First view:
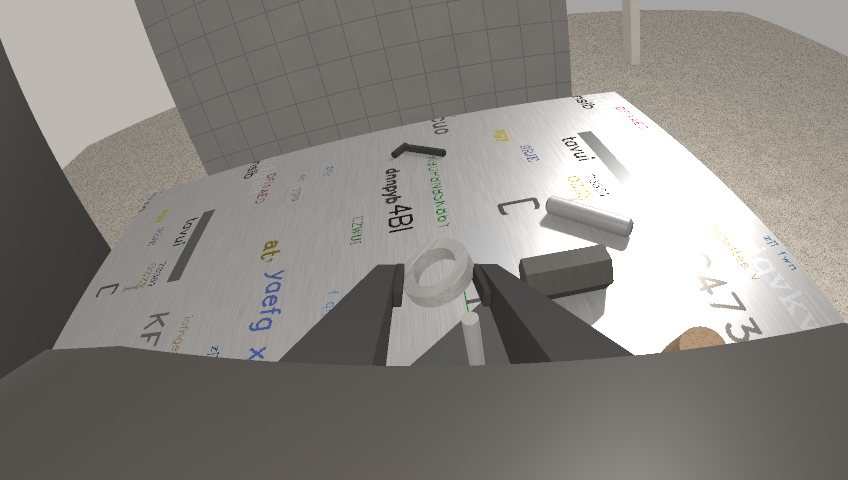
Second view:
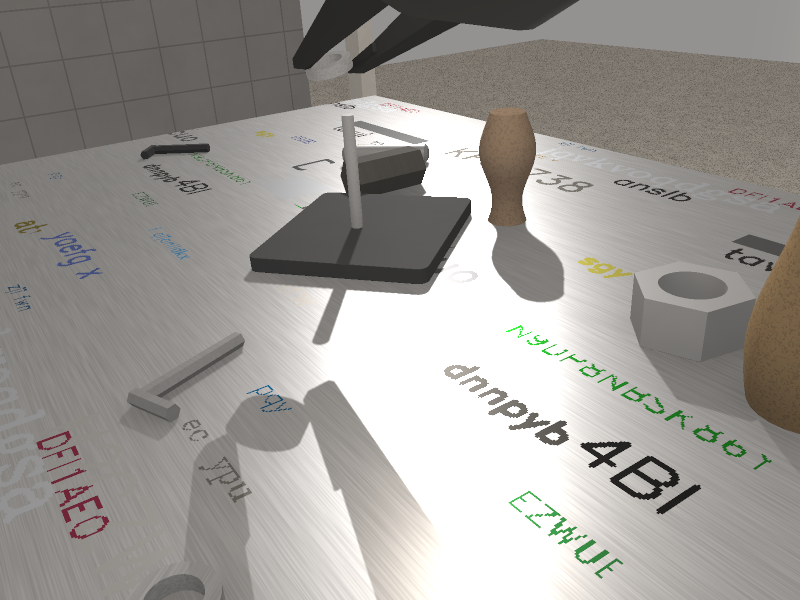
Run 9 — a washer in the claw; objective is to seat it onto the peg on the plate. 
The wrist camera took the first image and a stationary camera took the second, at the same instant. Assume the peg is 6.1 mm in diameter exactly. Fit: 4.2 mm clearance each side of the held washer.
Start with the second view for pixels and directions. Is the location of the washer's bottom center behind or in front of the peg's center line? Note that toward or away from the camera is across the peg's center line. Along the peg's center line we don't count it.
In front

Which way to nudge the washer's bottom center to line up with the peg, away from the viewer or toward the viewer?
Away

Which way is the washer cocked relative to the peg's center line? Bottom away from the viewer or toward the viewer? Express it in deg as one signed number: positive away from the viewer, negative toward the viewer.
10

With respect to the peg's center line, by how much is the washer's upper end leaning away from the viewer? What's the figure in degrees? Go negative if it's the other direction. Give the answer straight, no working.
-10

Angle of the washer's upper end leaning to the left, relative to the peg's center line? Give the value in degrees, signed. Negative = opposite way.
11

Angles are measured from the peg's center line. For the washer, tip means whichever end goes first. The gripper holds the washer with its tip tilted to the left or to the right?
The tip is tilted to the right.

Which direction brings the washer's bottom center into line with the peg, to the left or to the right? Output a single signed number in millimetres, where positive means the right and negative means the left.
6.2
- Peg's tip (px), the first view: (469, 318)
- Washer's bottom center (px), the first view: (440, 277)
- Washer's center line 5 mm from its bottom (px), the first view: (433, 267)
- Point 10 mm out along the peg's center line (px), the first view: (466, 298)
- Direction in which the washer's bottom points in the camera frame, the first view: [0.43, 0.66, 0.62]
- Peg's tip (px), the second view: (347, 114)
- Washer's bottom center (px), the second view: (330, 71)
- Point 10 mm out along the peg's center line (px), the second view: (345, 94)
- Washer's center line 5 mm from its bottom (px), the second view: (327, 61)
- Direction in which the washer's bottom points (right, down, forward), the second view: [0.23, 0.78, 0.59]
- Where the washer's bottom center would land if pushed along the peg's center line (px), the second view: (334, 117)
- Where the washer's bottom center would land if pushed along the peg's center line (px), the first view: (449, 321)
